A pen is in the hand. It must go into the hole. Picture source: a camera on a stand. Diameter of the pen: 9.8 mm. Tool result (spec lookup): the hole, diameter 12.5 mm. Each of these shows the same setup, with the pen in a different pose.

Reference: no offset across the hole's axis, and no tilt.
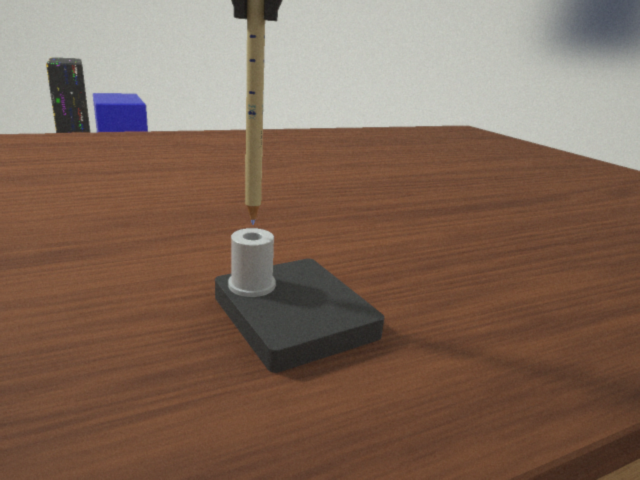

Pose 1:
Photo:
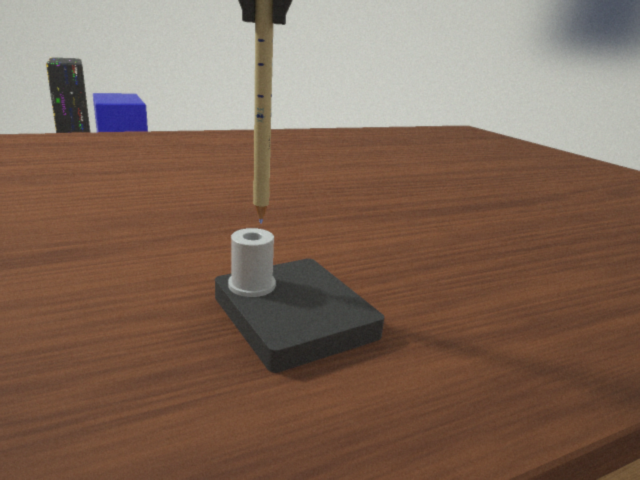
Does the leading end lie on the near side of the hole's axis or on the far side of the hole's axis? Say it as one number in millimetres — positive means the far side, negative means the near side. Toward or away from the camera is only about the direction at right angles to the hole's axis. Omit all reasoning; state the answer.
5
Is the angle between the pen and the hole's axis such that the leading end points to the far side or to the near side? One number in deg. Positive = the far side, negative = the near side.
4
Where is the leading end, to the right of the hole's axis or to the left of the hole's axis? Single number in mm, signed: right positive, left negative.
5

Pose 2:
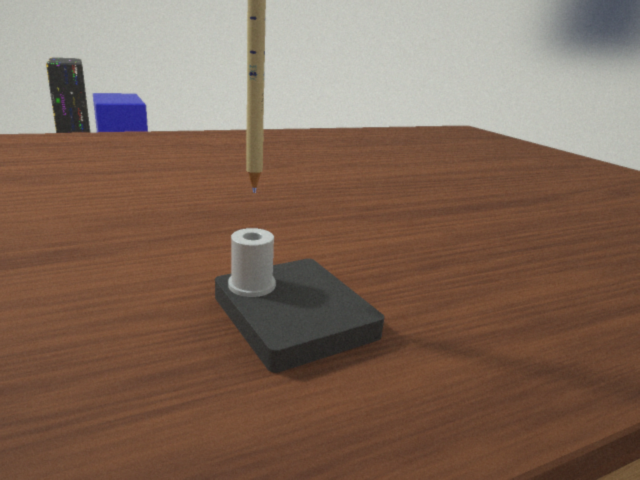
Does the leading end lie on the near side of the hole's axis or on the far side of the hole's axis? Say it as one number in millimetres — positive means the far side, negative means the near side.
0
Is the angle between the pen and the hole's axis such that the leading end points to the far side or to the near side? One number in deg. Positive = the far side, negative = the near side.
0
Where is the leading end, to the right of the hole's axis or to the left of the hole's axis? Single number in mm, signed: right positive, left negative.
1

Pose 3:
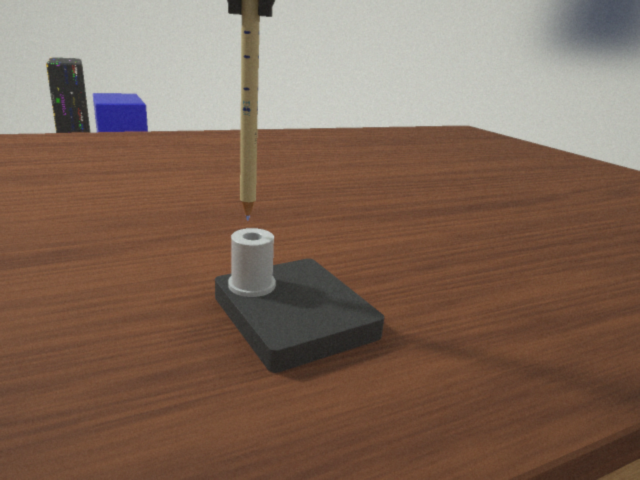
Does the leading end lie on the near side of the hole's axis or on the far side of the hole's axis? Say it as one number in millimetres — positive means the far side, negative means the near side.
2
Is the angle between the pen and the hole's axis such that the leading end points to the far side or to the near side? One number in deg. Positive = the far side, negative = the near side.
1
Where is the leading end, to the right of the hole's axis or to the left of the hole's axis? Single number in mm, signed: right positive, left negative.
-3
